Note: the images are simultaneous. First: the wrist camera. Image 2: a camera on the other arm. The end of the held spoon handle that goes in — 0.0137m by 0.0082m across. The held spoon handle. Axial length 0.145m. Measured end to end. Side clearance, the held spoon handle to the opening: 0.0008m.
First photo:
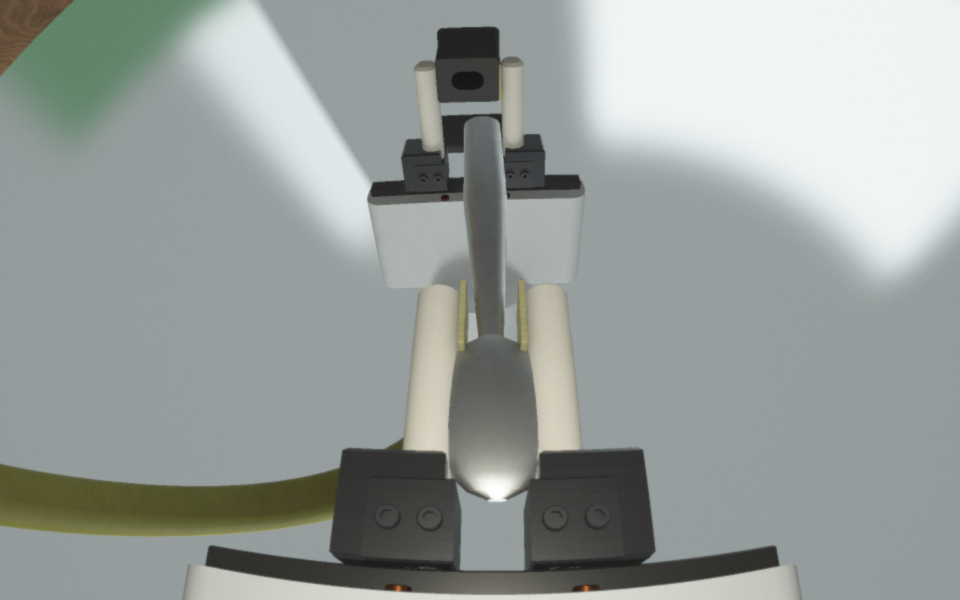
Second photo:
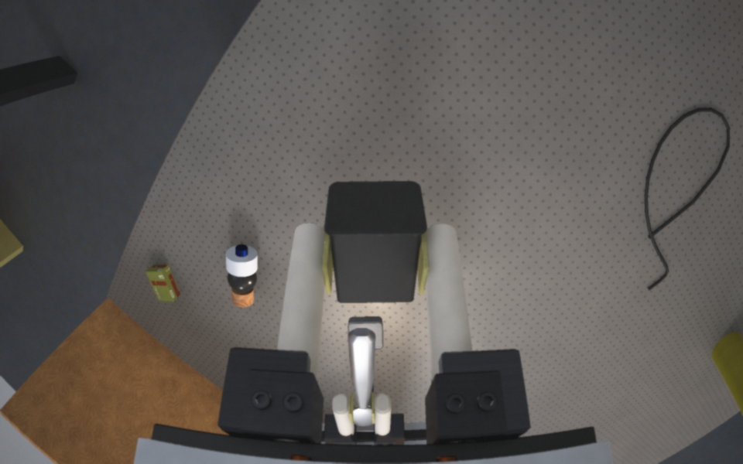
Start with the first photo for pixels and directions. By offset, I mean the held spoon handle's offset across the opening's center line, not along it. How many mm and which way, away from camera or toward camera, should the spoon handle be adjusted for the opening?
3.4 mm away from the camera.

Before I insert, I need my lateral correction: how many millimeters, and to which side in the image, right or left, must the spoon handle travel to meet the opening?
6.2 mm, left

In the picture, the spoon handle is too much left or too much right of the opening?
Too much right
